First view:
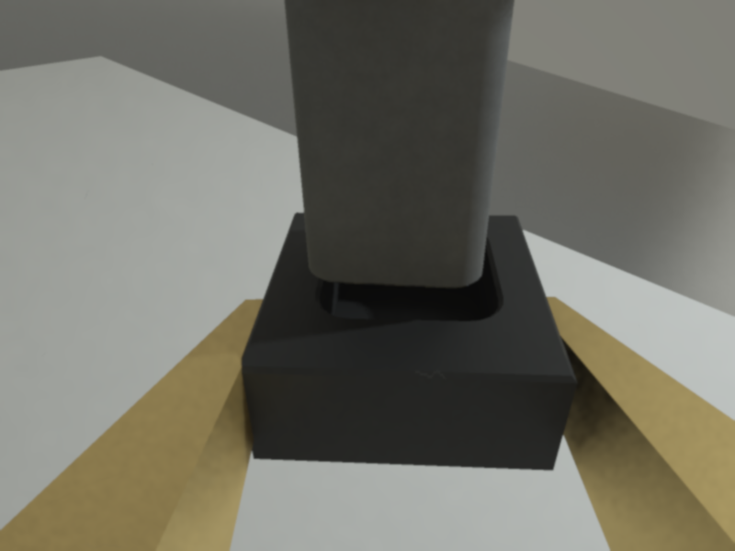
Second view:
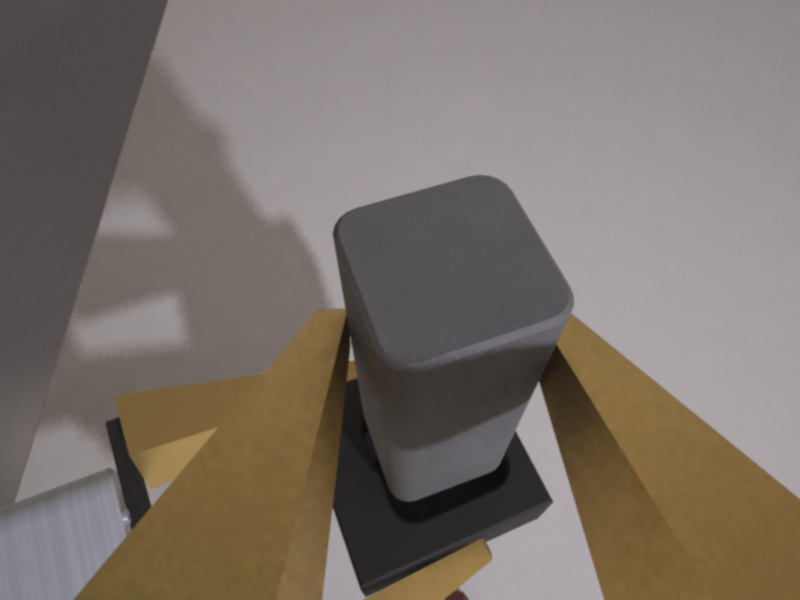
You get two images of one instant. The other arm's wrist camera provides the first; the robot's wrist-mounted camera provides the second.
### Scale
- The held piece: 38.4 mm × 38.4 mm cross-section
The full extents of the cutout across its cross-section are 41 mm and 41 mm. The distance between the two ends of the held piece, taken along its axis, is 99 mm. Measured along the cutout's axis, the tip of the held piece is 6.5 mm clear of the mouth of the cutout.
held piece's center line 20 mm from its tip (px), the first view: x=399, y=164
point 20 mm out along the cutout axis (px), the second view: x=435, y=425
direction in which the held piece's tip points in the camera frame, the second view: [0.00, 0.52, 0.85]
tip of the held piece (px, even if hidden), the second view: x=431, y=431
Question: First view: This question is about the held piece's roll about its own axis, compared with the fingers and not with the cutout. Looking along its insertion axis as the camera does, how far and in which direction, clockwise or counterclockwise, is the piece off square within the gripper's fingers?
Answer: It's 19° counterclockwise off square in the fingers.
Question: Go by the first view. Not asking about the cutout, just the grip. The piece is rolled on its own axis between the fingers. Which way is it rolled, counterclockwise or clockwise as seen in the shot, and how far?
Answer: Counterclockwise, 19°
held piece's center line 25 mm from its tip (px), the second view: x=433, y=403
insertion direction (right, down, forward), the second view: [0.00, 0.52, 0.85]
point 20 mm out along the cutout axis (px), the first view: x=410, y=191
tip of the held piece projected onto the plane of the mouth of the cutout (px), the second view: x=430, y=437
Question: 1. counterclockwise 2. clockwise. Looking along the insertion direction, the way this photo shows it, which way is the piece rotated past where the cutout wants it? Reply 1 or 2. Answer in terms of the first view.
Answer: 2
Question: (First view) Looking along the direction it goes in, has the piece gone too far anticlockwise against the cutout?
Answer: No
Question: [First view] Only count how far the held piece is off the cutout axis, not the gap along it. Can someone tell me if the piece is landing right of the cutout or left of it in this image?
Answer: It's landing left of it.
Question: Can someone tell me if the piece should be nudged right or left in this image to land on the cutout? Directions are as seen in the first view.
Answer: It should be nudged right.
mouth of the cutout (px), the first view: x=408, y=265
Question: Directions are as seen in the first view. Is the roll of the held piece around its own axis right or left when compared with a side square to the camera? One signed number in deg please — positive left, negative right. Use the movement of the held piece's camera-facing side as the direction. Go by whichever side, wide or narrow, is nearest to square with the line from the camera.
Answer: +3
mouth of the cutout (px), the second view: x=433, y=445
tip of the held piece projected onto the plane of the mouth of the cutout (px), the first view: x=397, y=265
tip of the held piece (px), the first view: x=397, y=242
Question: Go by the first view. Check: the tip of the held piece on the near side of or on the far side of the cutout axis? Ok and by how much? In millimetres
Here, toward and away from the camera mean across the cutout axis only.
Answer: 0.1 mm to the far side
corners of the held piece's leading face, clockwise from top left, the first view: x=335, y=206, x=469, y=210, x=477, y=289, x=310, y=281
